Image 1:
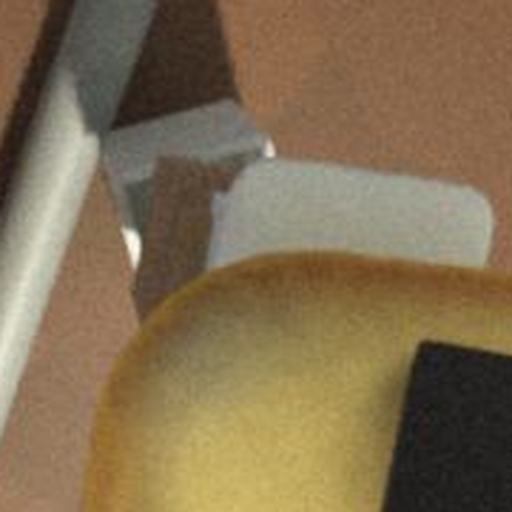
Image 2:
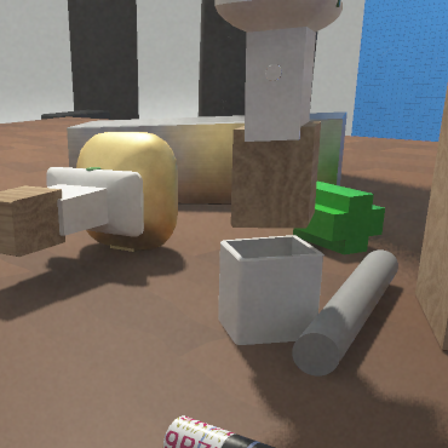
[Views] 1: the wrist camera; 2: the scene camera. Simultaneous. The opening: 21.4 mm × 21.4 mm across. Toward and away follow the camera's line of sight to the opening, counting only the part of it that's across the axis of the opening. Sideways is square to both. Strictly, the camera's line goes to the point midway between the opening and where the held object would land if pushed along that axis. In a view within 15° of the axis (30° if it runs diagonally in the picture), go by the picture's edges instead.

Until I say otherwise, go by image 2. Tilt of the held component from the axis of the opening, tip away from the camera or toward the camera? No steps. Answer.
Toward
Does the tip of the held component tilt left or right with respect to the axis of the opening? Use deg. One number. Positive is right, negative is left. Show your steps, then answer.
Tip at (273, 221)
50 mm back along its center line: (282, 32)
If it were straight, that would be at (284, 32)
The difference has a component of 2.1 px left
At about 3.96 px/mm, that's 2.1 / 3.96 = 0.5 mm
Its tail end leans asin(0.5 / 50) = 1° that way, so its tip points right
Answer: 1
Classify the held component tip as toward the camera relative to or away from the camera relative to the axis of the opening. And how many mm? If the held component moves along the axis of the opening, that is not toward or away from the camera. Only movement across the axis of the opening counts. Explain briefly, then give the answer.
Image 2: tip at (273, 221), opening at (269, 246)
Image 1: tip at (214, 232), opening at (209, 231)
Let g be the gap along the axis, d the offset away from image 2's camera, and s the offset to the right in image 2
s ≈ 0.7 mm
In image 2 it looks 7.4 mm out along the axis: 0.97 g + 0.25 d = 7.4
In image 1 it looks 0.5 mm out along the axis: 0.35 g + 0.81 d - 0.47 s = 0.5
Solving: g = 8.3 mm, d = -2.6 mm
Answer: Toward, 2.6 mm
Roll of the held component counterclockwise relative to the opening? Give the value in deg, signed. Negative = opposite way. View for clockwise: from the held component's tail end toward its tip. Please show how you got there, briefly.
Across its tip, its midline runs from (239, 221) to (309, 221)
Matched to the opening, that would run from (239, 223) to (307, 219)
So it's rolled about 25° clockwise
Answer: -25
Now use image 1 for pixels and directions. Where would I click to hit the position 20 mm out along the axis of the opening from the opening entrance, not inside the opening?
(233, 276)
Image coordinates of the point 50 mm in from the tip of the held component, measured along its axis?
(297, 393)
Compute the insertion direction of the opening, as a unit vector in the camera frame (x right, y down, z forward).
[-0.25, -0.19, 0.95]
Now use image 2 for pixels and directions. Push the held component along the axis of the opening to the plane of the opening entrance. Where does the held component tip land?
(271, 249)
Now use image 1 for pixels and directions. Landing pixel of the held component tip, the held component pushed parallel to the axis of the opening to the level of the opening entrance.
(205, 215)
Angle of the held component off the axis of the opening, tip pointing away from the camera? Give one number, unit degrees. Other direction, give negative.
-2
